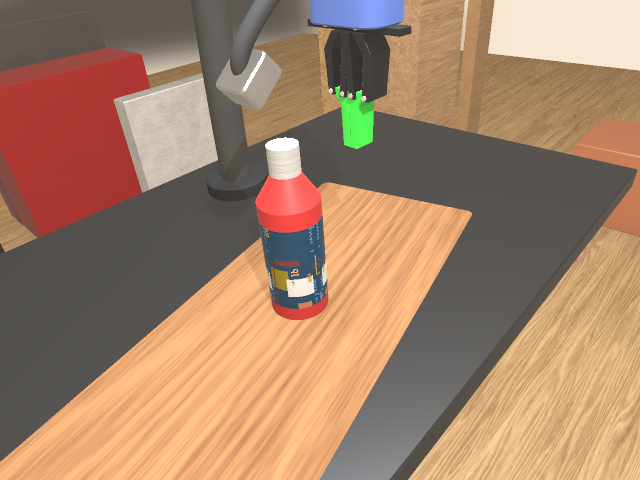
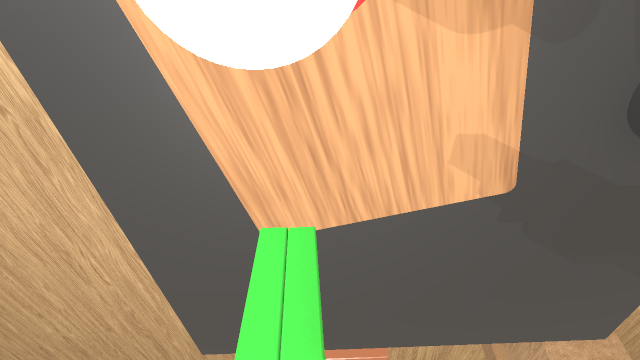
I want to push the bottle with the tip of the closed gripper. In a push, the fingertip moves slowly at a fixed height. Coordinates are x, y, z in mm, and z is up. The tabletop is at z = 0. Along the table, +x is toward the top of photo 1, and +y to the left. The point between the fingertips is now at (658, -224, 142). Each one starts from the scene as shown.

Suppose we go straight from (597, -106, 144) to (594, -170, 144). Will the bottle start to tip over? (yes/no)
yes

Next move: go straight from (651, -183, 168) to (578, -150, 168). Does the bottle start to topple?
Yes

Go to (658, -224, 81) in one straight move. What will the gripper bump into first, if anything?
The bottle

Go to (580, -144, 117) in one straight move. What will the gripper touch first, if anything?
The bottle
